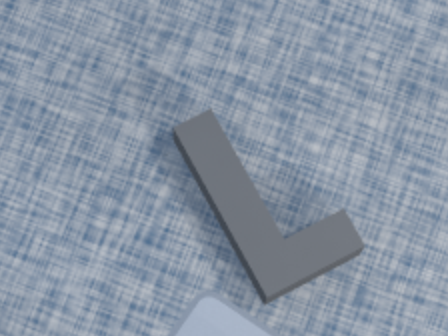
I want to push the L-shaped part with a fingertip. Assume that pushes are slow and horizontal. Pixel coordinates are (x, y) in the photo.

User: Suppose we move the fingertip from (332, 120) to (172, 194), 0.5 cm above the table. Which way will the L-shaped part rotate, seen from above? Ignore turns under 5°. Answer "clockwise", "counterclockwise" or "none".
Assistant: counterclockwise
